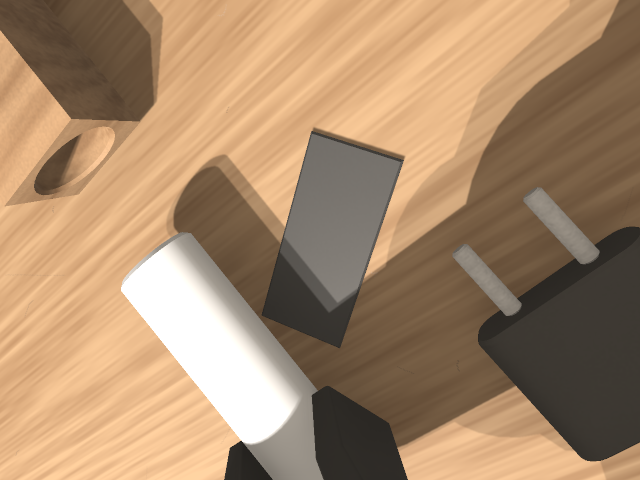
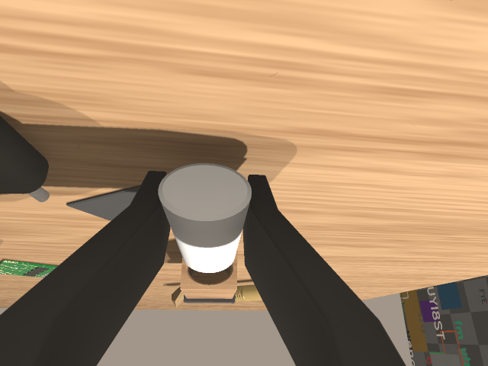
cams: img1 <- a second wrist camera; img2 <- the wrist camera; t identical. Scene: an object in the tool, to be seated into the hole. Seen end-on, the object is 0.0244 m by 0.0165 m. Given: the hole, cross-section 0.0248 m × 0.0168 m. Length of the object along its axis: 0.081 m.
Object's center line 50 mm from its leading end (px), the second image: (207,224)
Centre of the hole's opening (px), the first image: (75,162)
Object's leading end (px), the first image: (153,258)
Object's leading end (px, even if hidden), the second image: (209,255)
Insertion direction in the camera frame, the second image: [-0.08, 0.40, 0.91]
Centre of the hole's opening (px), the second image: (209,267)
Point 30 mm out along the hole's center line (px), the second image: (209,256)
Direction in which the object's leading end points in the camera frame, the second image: [-0.08, 0.40, 0.91]
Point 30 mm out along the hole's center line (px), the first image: (149,254)
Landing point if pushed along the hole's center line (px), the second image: (209,267)
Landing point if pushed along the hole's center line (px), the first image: (75,162)
